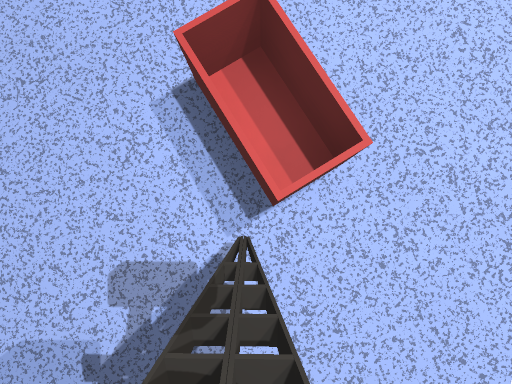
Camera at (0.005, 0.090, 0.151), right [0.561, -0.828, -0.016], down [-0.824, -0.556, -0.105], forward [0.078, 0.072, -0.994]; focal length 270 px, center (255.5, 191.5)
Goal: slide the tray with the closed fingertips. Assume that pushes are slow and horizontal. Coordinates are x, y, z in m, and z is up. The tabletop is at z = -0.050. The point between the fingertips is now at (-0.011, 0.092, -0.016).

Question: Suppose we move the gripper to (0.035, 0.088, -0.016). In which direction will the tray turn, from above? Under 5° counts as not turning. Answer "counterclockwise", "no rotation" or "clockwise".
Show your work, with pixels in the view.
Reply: The push goes from (243, 240) to (290, 182).
In the view, it goes mostly up.
The center of mass is at (268, 109). Projected to the push's height, it's at (268, 102).
The push's line passes right of the center of mass.
Pushing up, right of the center of mass, turns it counterclockwise.
Answer: counterclockwise

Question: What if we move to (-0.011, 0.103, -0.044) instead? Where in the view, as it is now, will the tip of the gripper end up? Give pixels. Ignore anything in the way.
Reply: (233, 228)

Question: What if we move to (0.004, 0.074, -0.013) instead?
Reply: (283, 237)

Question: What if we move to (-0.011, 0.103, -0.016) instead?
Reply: (228, 230)

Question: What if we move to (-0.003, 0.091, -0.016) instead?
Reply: (253, 230)

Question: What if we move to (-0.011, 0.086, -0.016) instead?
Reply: (251, 245)

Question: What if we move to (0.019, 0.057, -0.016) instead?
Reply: (319, 232)
